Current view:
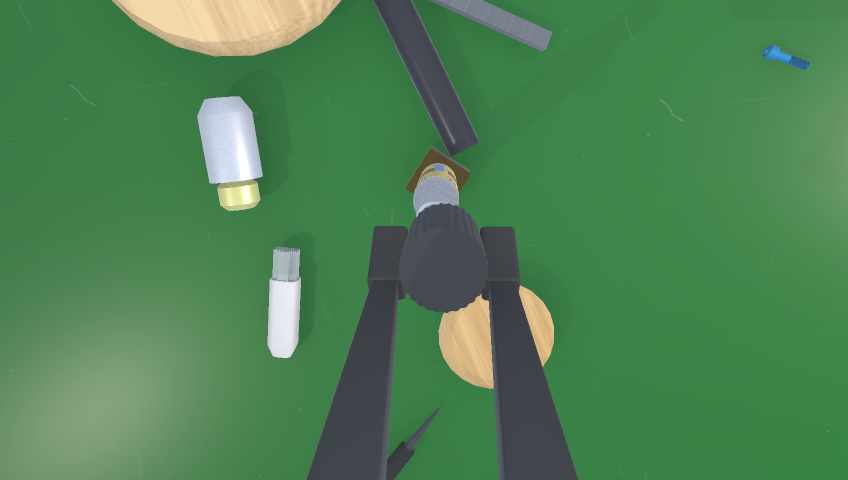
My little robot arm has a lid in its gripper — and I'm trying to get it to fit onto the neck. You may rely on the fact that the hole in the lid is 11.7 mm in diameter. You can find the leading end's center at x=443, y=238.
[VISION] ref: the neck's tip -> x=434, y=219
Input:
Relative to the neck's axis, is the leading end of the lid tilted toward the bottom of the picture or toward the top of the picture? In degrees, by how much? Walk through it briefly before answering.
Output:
Leading end at x=443, y=238
20 mm back along its center line: x=443, y=259
If it were straight, that would be at x=443, y=259
The difference has a component of 0.0 px toward the top of the picture
At about 4.61 px/mm, that's 0.0 / 4.61 = 0.0 mm
Its back end leans asin(0.0 / 20) = 0° that way
Answer: 0 degrees
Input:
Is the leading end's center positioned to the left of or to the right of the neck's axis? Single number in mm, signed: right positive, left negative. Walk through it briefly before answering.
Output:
Leading end at x=443, y=238, neck at x=434, y=219
Gap along the axis ≈ 27.6 mm
Pushed straight on, it lands at x=443, y=217
Its miss has a component of 9.7 px right
Scale that way ≈ 3.41 px/mm
Offset = 9.7 / 3.41 = 2.8 mm
Answer: 2.8
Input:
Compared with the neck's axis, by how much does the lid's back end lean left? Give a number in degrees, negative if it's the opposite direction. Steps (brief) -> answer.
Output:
Leading end at x=443, y=238
20 mm back along its center line: x=443, y=259
If it were straight, that would be at x=443, y=259
The difference has a component of 0.0 px right
At about 4.77 px/mm, that's 0.0 / 4.77 = 0.0 mm
Its back end leans asin(0.0 / 20) = 0° that way
Answer: 0
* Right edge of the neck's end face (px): x=452, y=219
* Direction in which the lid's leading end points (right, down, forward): [0.04, -0.22, 0.97]
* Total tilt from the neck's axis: 0 degrees
